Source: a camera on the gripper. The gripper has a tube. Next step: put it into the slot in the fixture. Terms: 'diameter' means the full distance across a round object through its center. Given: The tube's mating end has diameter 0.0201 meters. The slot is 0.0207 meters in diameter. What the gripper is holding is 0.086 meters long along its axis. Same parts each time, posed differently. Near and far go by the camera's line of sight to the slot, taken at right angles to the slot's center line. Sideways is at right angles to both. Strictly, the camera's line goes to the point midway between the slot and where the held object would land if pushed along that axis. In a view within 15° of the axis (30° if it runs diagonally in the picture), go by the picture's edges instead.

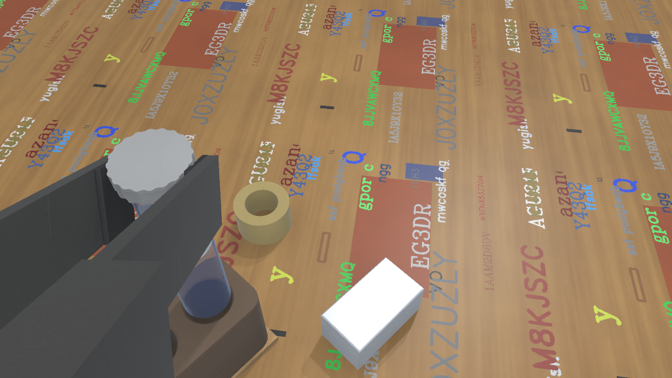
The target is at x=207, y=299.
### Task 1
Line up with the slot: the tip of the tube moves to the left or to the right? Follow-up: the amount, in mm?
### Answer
0.2 mm left
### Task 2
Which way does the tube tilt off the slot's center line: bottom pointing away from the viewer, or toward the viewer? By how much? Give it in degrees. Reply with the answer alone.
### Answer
0 degrees
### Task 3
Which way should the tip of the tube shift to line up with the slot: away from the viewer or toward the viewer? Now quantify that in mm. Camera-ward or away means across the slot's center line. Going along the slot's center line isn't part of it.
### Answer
0.1 mm toward
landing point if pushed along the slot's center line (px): x=208, y=299

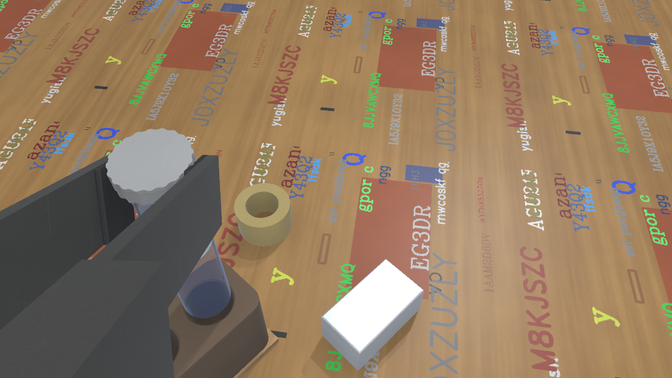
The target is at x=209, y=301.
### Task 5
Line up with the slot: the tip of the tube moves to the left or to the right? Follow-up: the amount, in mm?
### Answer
0.0 mm
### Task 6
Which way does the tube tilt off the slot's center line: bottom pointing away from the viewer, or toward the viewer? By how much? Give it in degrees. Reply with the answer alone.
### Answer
0 degrees
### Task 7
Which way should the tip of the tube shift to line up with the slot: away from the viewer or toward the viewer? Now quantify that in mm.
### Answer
0.0 mm
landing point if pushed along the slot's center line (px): x=209, y=301

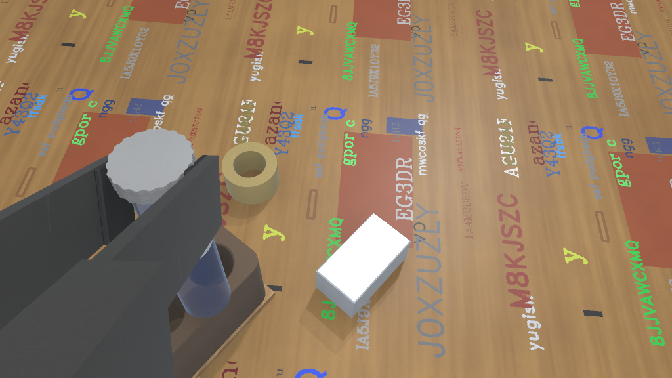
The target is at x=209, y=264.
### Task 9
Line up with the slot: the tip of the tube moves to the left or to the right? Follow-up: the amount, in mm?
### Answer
6.7 mm right
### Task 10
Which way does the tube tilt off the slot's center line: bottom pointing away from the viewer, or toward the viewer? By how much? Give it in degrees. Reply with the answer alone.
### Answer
7 degrees toward
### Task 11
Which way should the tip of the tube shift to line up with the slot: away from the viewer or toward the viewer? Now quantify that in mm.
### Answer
15.6 mm away
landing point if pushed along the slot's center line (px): x=208, y=300

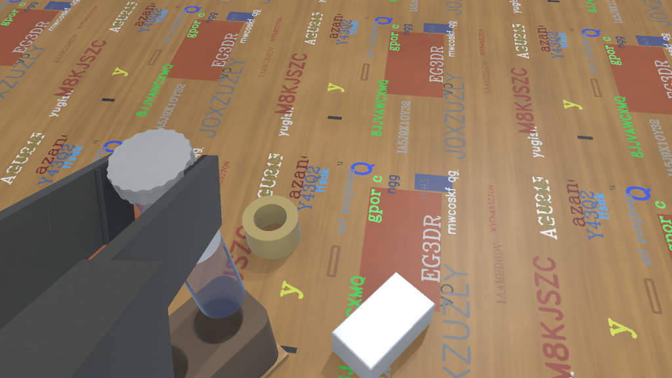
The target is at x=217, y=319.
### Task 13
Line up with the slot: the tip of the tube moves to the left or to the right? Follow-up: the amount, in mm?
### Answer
5.4 mm left
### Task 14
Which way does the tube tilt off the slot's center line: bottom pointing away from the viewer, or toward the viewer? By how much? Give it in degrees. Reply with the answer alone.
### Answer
2 degrees toward
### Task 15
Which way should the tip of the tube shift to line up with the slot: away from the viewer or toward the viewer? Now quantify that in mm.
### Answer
4.6 mm toward
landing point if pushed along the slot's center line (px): x=225, y=305

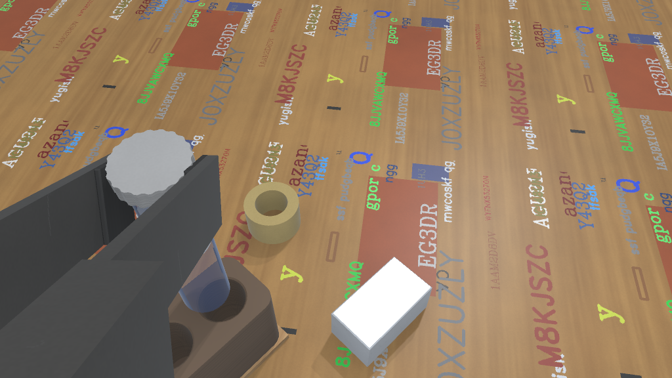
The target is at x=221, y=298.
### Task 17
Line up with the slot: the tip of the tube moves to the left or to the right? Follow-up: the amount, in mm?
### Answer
4.7 mm right
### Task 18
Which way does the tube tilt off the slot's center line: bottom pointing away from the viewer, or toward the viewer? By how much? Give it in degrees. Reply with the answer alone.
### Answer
2 degrees away
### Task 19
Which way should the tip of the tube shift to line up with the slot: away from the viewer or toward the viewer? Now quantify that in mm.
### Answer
2.5 mm toward
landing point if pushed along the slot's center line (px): x=209, y=298
